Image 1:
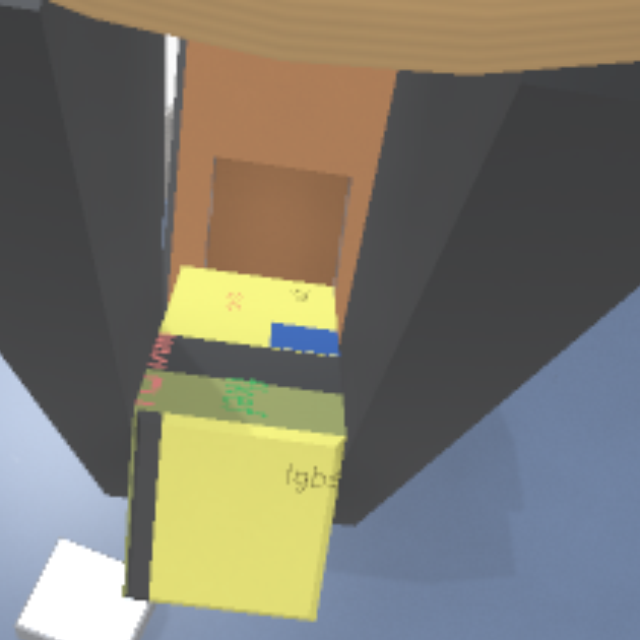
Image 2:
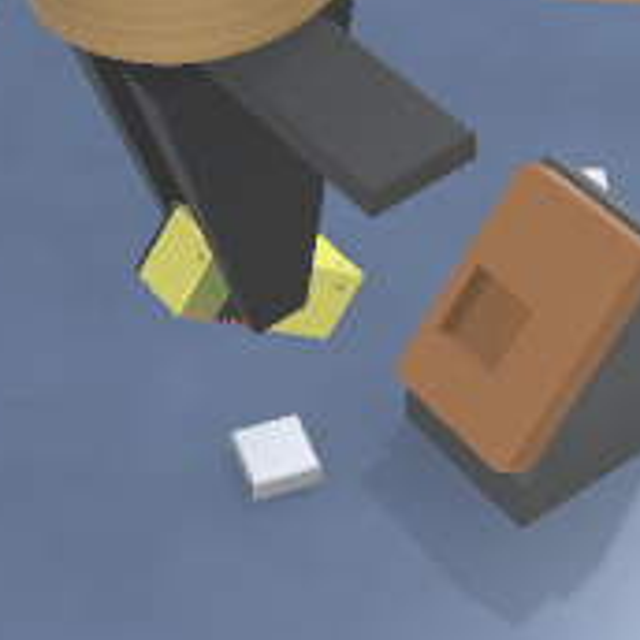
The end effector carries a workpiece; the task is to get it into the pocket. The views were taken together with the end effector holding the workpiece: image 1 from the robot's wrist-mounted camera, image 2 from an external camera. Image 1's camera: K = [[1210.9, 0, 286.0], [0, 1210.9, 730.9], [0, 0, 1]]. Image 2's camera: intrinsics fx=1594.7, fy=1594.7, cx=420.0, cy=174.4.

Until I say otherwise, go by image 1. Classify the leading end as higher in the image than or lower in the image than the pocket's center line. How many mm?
1 mm higher
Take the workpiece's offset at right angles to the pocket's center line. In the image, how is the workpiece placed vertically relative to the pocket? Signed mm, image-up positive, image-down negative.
+1 mm
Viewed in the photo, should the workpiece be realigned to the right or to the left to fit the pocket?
Right
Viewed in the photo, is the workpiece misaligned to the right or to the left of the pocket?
Left
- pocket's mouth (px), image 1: [274, 239]
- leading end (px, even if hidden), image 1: [249, 350]
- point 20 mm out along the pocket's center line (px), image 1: [272, 271]
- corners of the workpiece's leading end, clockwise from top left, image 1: [188, 271], [326, 290], [307, 423], [177, 406]
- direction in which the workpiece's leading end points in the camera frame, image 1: [0.01, -0.56, 0.83]
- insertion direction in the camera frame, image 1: [0.01, -0.56, 0.83]
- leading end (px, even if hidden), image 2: [325, 286]
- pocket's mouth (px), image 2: [483, 321]
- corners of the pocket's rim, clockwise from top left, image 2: [478, 263], [533, 310], [488, 380], [436, 331]
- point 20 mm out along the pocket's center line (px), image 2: [436, 313]
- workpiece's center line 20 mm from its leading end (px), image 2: [264, 275]
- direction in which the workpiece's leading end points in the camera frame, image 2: [0.60, 0.17, 0.78]
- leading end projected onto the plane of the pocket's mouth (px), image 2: [479, 314]
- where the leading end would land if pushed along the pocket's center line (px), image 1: [262, 233]
